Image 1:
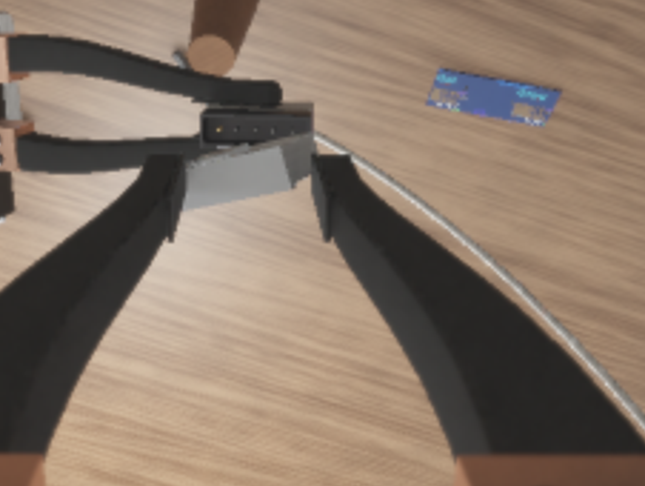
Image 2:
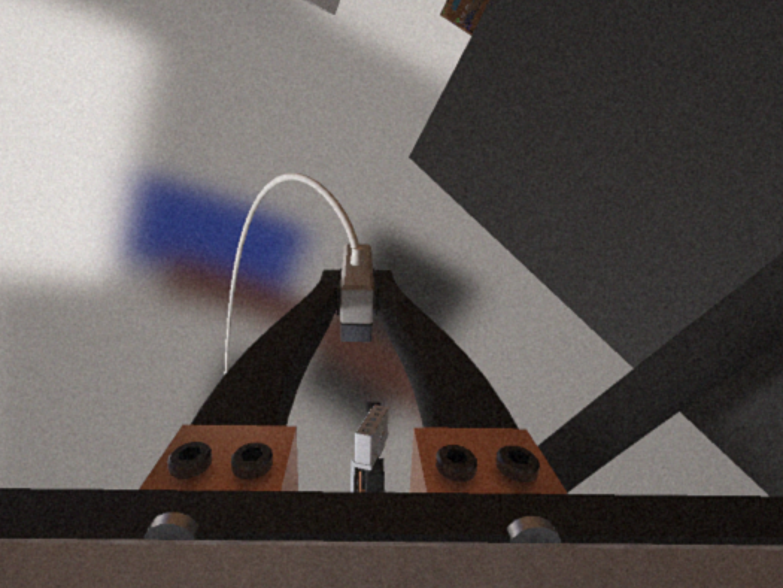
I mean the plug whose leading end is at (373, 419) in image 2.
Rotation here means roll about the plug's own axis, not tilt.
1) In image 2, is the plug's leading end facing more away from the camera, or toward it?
Toward
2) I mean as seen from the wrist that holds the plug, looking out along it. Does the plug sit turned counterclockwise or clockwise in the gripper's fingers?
Counterclockwise
